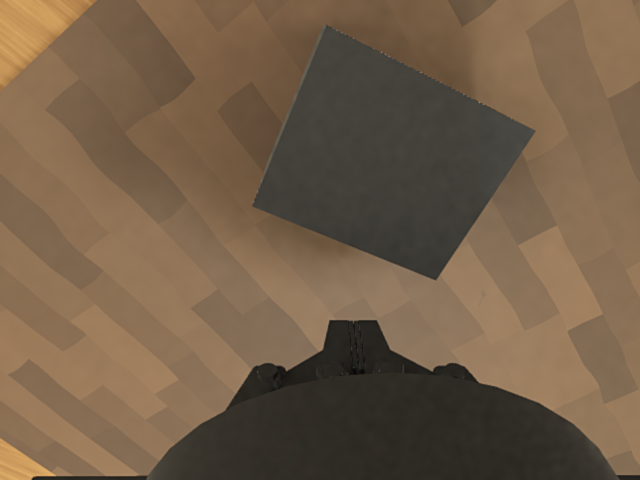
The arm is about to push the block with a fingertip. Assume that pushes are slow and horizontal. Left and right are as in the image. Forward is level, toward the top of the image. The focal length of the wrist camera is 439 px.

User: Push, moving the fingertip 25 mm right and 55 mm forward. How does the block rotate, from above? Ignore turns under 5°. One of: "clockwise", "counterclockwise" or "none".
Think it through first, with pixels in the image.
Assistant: The push goes from (352, 344) to (467, 157).
In the image, it goes mostly up.
The center of mass is at (377, 146). Projected to the push's height, it's at (383, 158).
The push's line passes right of the center of mass.
Pushing up, right of the center of mass, turns it counterclockwise.
Answer: counterclockwise
